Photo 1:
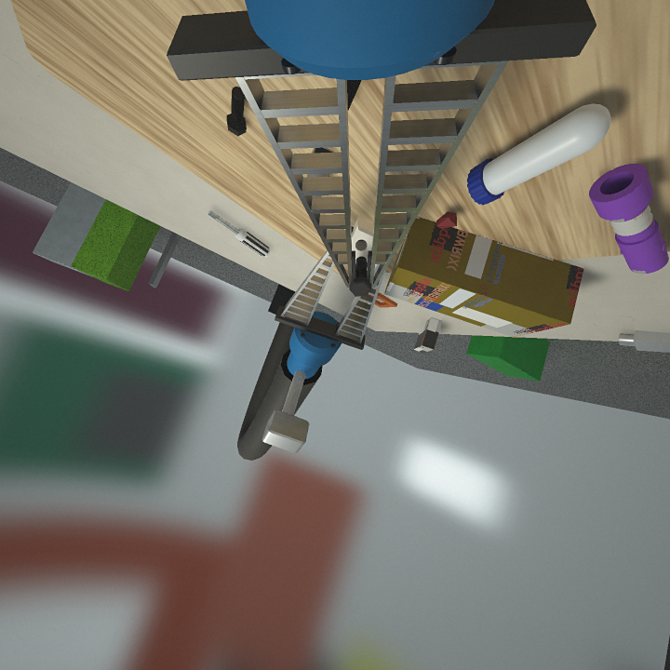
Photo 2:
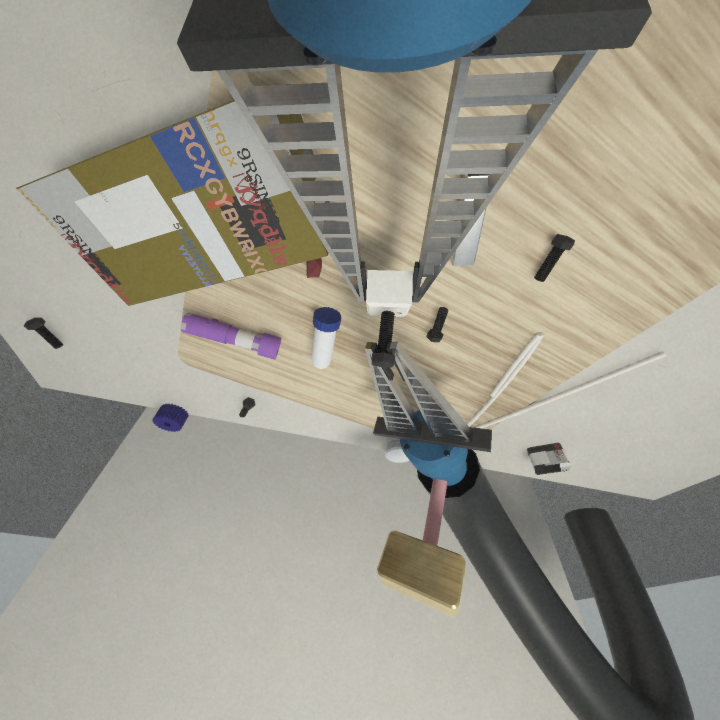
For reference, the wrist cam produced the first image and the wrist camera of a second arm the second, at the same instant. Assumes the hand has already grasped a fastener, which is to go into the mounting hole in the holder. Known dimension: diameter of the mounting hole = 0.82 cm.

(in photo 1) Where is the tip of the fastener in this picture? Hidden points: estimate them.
[361, 260]
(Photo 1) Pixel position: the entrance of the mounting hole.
[361, 245]
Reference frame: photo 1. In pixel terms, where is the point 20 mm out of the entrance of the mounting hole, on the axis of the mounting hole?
[360, 258]
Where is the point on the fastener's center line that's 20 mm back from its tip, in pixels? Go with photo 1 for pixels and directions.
[360, 279]
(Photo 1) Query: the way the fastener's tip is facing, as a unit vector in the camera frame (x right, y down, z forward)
[0.08, -0.78, 0.62]
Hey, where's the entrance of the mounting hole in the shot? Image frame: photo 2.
[395, 313]
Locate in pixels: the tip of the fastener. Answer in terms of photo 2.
[388, 313]
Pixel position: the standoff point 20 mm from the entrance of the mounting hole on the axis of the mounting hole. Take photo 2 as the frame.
[394, 345]
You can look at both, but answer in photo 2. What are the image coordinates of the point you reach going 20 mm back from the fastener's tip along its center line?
[384, 346]
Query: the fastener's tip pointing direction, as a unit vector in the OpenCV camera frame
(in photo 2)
[0.12, -0.97, 0.22]
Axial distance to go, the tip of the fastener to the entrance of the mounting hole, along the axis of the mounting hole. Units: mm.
2.2 mm
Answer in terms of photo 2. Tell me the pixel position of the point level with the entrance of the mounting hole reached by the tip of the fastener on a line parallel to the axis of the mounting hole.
[388, 309]
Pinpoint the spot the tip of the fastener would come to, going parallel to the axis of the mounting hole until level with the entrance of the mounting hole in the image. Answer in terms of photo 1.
[361, 259]
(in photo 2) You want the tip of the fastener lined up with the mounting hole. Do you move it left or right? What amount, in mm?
4.3 mm right
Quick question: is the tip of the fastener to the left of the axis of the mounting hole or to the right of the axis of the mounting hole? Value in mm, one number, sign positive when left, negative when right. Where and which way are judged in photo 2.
4.3
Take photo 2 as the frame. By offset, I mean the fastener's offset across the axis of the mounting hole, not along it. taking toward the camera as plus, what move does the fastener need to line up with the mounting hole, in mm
-9.5 mm
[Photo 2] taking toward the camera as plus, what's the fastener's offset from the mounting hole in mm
+9.5 mm
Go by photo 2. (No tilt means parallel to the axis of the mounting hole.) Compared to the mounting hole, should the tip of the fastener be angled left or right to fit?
Left.
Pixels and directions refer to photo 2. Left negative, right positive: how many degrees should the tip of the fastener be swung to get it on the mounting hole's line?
-3°
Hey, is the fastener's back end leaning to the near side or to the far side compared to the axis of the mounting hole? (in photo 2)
Near side
